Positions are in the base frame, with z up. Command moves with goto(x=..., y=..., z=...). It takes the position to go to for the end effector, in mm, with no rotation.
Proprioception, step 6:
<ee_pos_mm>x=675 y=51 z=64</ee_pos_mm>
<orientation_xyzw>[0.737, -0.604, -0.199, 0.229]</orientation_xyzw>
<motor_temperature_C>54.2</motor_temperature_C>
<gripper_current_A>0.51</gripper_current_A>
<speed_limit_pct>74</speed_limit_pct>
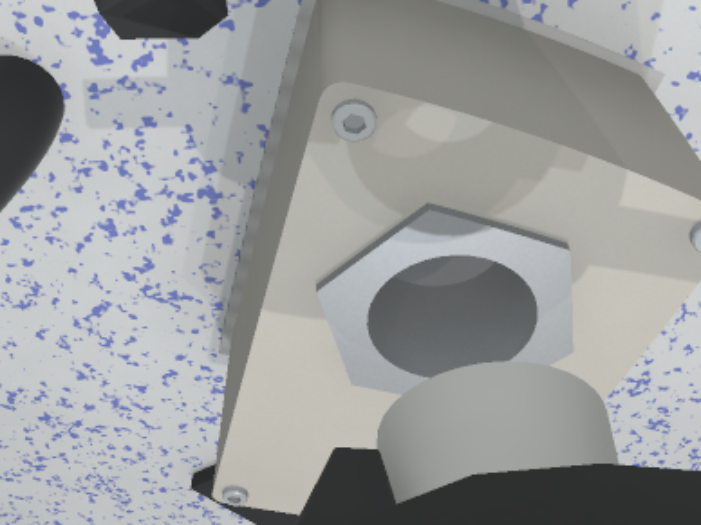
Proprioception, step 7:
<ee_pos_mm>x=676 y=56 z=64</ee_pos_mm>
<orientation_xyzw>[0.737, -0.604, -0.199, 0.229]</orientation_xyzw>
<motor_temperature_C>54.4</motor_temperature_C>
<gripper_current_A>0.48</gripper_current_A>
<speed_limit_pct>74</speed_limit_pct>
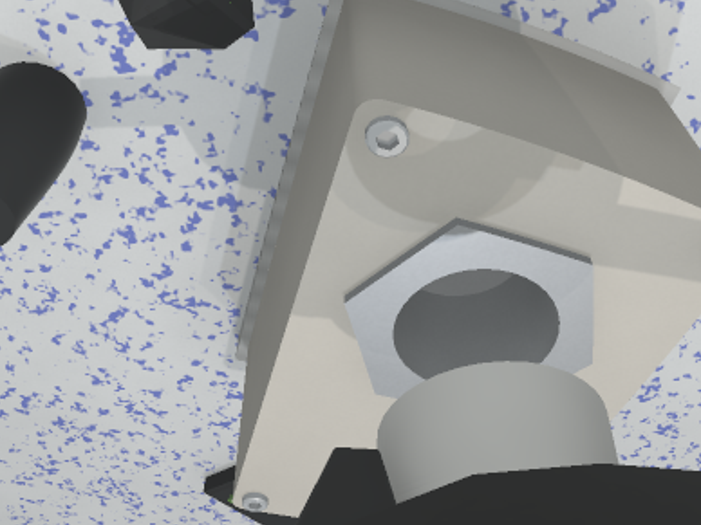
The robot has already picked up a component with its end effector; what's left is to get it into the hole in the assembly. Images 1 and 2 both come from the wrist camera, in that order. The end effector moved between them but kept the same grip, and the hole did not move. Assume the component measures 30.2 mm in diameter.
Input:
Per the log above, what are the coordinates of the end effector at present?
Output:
x=676 y=56 z=64

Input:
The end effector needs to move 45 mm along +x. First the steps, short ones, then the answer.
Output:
Now at x=676 y=56 z=64
Move by x=45 y=0 z=0
x: 676 + 45 = 721
y: 56 + 0 = 56
z: 64 + 0 = 64
So: goto(x=721, y=56, z=64)

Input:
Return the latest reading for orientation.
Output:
[0.737, -0.604, -0.199, 0.229]
